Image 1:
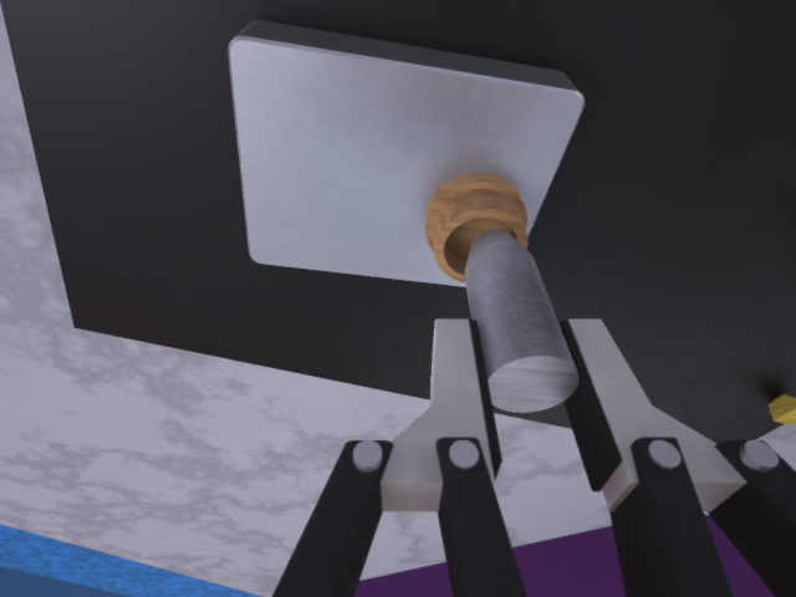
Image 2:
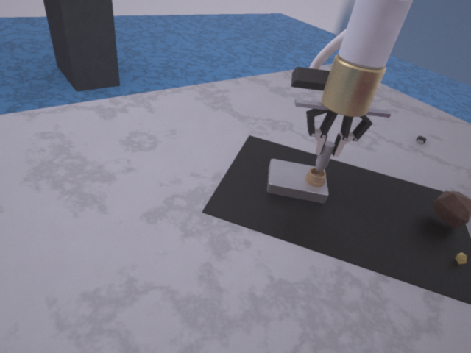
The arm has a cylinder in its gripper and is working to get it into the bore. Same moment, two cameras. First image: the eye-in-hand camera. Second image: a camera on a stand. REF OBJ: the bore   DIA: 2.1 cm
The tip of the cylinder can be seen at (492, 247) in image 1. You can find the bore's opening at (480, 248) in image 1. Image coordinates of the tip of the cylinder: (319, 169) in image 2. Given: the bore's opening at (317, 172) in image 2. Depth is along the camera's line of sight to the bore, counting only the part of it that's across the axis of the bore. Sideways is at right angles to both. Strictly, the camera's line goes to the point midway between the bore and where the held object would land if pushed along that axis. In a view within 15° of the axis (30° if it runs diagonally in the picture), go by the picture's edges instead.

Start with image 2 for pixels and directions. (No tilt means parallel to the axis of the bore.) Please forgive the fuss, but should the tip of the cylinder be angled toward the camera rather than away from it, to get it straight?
No
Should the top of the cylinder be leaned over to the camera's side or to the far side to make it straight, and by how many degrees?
To the camera's side, 2 degrees.
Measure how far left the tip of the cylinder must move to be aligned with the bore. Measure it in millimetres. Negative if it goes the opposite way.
0.9
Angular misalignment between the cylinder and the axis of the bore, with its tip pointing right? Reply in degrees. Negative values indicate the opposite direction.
1
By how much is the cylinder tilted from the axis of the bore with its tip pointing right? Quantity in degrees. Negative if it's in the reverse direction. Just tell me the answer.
1
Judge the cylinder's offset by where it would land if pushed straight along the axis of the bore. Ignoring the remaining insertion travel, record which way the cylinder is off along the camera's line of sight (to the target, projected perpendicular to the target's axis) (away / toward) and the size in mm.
Away, 3.9 mm
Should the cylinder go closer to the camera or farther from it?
Closer
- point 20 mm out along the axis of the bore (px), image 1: (491, 297)
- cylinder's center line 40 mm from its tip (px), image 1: (524, 361)
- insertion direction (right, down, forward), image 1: [0.00, -0.69, 0.73]
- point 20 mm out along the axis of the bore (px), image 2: (321, 162)
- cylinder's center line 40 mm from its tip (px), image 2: (327, 147)
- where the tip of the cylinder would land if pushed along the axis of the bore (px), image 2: (318, 171)
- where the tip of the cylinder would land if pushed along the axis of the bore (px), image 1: (490, 239)
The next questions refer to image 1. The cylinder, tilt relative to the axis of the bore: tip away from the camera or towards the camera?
away
